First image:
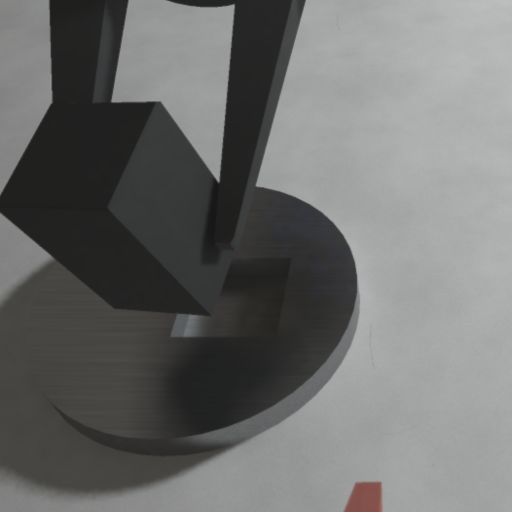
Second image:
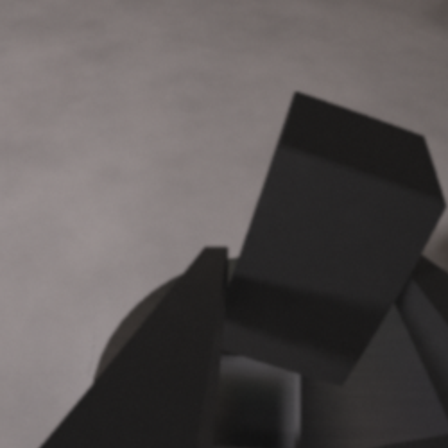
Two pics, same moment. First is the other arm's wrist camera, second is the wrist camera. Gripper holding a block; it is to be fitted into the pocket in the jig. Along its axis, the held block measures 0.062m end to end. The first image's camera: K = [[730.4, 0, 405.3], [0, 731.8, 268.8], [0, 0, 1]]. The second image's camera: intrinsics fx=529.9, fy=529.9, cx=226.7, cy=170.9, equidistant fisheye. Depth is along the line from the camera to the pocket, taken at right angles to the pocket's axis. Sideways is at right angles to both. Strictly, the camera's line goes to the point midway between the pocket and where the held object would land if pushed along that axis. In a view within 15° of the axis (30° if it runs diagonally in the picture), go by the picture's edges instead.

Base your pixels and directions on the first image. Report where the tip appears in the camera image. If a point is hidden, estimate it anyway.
x=181, y=265
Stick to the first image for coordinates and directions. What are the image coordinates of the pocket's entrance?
x=233, y=295
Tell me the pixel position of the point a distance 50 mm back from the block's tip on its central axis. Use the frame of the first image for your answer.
x=101, y=177
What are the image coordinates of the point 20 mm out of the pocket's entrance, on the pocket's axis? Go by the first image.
x=221, y=260
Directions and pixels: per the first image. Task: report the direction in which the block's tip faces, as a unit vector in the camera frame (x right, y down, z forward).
[0.22, 0.51, 0.83]
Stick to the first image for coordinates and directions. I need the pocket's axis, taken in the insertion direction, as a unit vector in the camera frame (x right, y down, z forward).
[0.04, 0.67, 0.74]
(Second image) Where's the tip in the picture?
x=284, y=322
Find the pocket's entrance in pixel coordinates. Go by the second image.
x=239, y=391
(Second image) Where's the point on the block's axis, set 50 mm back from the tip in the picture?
x=346, y=181
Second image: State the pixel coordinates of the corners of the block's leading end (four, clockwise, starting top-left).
x=237, y=266, x=344, y=301, x=338, y=385, x=210, y=345
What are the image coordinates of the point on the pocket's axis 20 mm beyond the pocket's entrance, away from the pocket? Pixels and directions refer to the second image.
x=245, y=362
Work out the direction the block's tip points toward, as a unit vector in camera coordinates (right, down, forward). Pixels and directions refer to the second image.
[-0.25, 0.84, 0.47]
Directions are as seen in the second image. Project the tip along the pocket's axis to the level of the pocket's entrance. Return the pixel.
x=271, y=368
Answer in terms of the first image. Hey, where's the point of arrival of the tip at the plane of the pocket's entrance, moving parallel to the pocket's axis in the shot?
x=201, y=315
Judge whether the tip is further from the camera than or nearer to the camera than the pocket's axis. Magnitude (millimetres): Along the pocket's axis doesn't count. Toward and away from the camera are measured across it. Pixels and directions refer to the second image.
further, 11.4 mm
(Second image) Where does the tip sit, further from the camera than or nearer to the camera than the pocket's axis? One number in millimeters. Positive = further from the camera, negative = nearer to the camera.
11.4
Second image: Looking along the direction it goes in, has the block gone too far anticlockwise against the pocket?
No
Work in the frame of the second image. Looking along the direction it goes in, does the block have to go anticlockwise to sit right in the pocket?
Yes
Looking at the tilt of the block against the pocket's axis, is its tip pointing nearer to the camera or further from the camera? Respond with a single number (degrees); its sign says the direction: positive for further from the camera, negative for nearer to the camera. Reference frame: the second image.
-12
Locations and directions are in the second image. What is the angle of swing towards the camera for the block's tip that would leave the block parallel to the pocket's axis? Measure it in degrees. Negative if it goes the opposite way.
-12
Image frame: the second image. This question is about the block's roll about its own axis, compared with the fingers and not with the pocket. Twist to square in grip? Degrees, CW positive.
-10°
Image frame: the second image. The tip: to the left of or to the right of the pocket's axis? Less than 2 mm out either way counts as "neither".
right
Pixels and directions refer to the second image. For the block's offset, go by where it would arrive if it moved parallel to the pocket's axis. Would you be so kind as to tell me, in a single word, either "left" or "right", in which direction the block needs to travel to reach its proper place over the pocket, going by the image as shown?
left
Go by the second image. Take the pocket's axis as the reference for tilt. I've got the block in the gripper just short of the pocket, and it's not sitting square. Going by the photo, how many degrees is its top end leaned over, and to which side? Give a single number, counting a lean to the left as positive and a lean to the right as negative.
-8°
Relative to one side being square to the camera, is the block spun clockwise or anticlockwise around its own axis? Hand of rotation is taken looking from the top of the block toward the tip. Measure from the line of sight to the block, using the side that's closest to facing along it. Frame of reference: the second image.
anticlockwise
